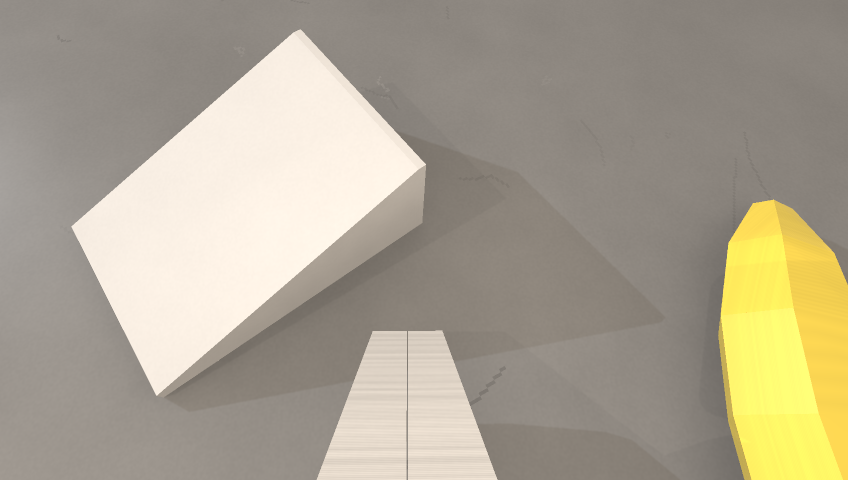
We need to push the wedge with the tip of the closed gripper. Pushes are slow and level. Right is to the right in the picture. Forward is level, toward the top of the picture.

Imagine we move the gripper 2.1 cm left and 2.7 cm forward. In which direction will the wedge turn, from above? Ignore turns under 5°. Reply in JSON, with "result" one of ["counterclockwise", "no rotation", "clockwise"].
{"result": "no rotation"}

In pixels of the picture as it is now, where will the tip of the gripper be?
(314, 236)

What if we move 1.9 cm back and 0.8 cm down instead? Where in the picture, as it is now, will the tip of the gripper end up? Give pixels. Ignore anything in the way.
(405, 463)

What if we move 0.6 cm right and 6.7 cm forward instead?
(432, 103)
